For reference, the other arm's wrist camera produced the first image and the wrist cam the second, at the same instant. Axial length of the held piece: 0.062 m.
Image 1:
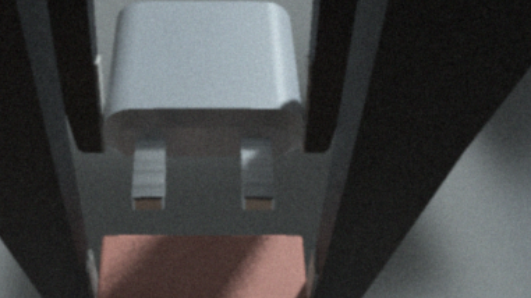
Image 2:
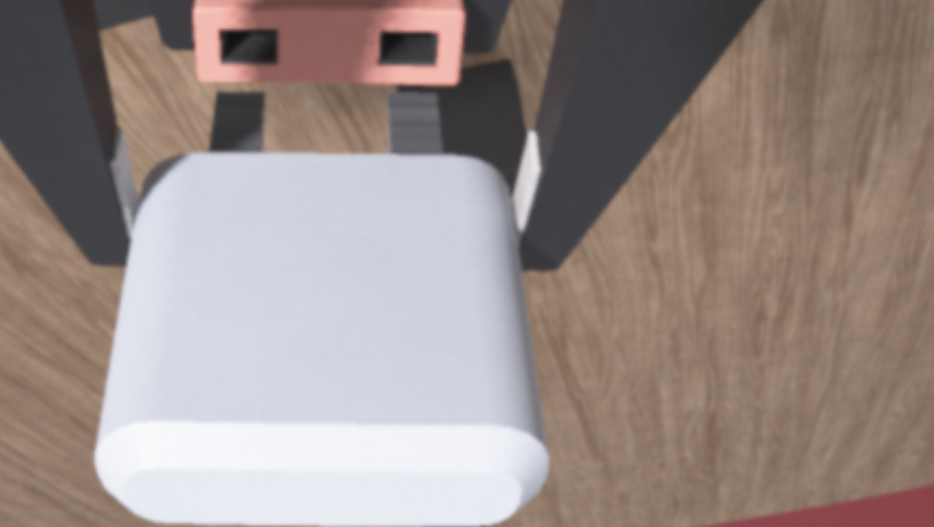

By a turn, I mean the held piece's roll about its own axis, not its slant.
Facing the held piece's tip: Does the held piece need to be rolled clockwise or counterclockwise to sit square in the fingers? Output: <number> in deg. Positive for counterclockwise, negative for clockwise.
0
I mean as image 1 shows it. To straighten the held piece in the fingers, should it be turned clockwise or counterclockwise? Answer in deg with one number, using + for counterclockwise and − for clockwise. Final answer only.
0
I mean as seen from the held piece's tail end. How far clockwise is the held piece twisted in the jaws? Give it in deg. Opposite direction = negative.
0
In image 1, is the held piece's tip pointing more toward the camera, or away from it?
toward
